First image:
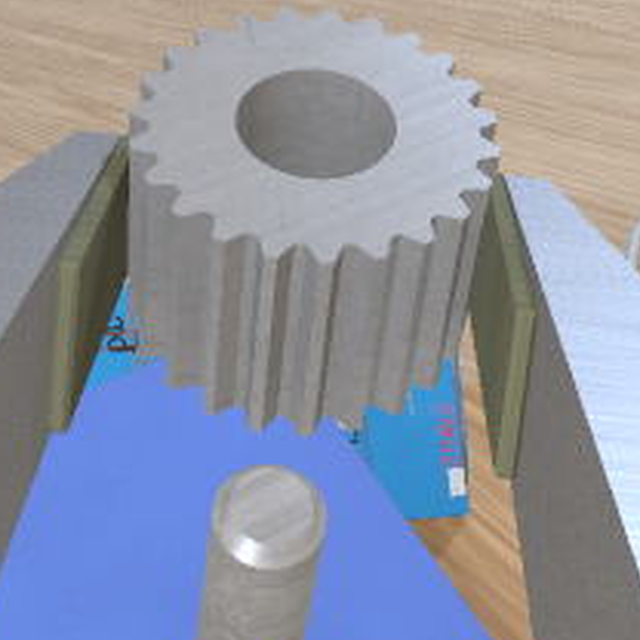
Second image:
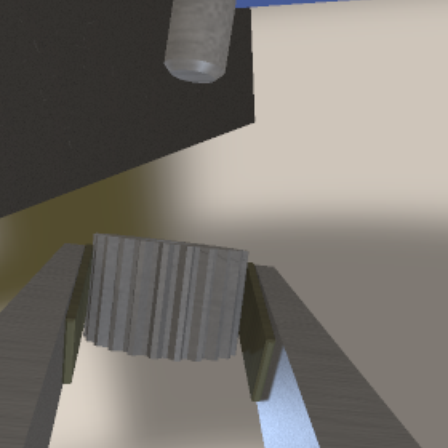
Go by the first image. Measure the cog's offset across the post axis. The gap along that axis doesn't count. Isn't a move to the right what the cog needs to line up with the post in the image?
Yes

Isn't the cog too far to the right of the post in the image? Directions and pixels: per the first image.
No

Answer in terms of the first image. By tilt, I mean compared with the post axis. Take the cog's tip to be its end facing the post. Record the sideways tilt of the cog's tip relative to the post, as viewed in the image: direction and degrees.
Right, 2.0°

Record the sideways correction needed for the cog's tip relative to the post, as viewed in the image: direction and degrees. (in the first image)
Left, 2.0°
